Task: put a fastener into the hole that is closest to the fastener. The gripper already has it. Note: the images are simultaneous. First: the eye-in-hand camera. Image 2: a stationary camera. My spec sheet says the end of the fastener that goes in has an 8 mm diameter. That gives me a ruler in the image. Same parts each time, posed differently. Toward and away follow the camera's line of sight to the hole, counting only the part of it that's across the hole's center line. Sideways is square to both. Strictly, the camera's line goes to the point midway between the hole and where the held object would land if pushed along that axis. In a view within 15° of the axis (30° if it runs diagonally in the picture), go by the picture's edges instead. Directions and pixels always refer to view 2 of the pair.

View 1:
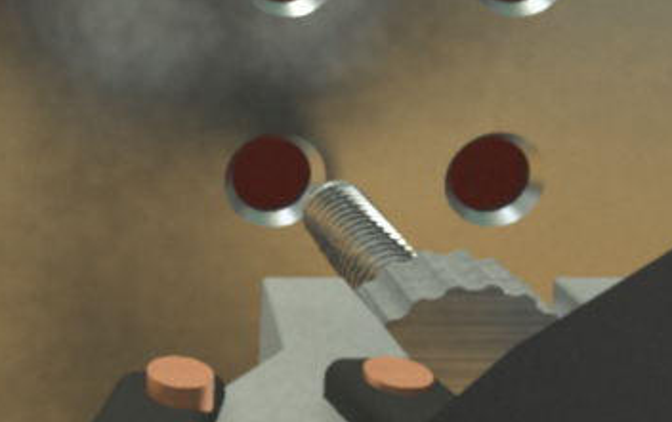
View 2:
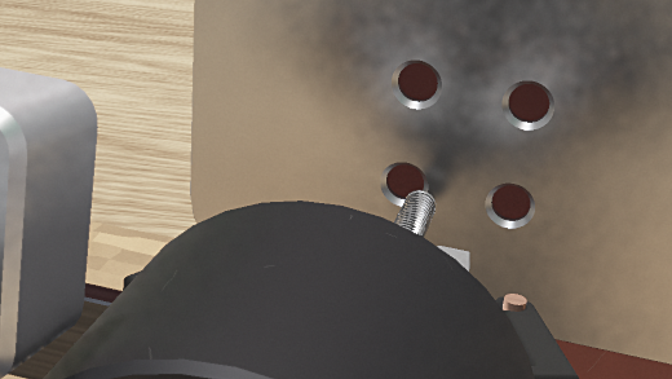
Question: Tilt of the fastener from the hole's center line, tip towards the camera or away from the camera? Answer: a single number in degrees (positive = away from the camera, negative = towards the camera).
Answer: -1

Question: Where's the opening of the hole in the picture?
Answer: (404, 184)

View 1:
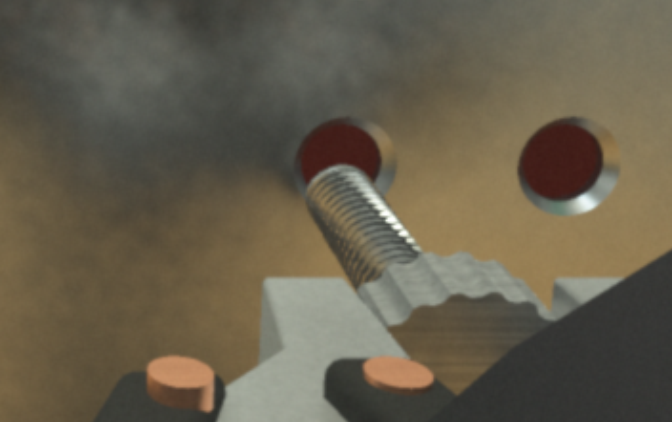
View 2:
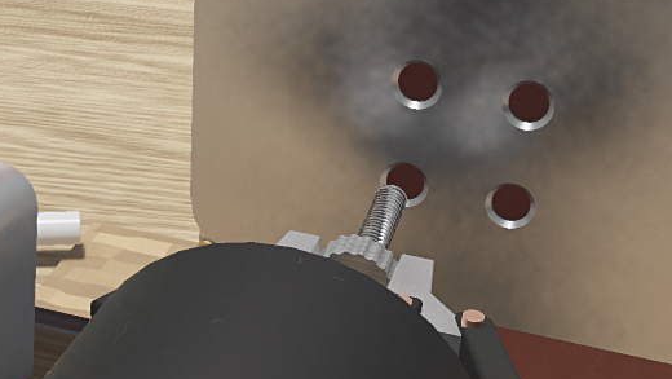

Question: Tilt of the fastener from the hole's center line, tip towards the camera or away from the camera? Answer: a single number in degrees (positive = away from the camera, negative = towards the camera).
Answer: -9

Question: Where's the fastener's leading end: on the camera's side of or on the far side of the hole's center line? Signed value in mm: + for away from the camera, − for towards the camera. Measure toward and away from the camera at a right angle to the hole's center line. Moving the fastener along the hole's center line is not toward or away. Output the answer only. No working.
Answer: +2.6

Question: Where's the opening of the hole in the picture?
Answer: (404, 184)

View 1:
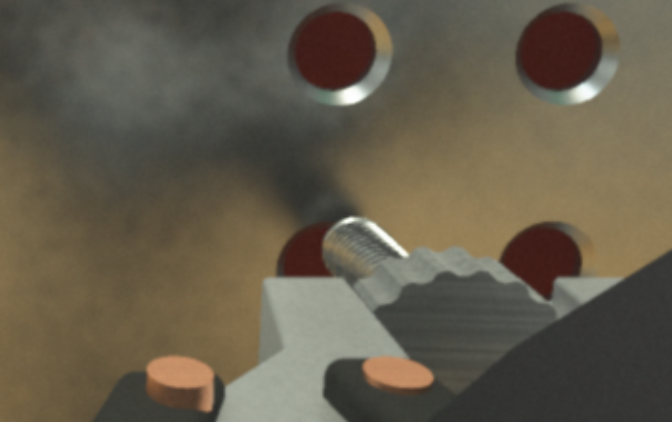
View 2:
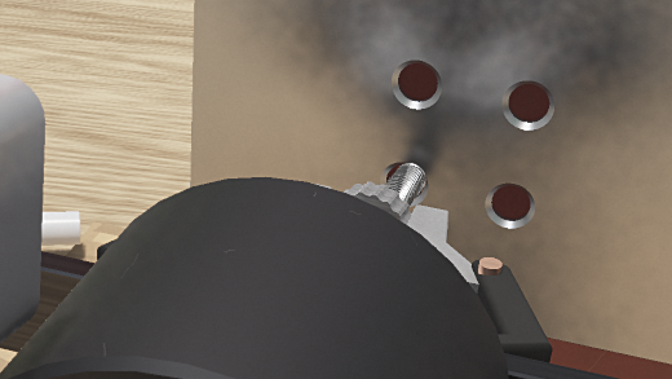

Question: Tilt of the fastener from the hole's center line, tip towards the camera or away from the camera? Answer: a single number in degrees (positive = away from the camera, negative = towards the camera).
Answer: +2

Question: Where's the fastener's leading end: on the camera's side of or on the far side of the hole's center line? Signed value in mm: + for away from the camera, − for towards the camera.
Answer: -4.3

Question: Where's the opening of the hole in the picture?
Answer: (404, 184)
